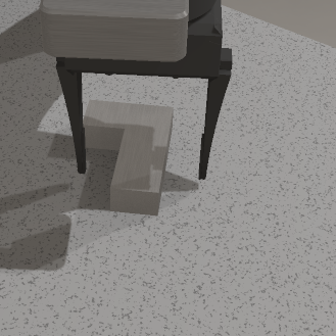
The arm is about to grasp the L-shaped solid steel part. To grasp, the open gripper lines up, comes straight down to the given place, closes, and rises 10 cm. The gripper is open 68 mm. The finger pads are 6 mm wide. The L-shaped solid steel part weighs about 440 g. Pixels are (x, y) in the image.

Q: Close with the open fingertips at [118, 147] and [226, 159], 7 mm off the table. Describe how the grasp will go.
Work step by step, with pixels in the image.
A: Way in: clear.
The fingers overlap it by 11 mm from their tips.
Width at the pads: 27 mm
Once gripped, the pads press on it head-on.
Weight: about 440 g
Center of mass: [134, 148], 6 mm horizontally from the middle of where it's gripped
The pads can hold that.
Answer: It's held firmly, and lifts cleanly.
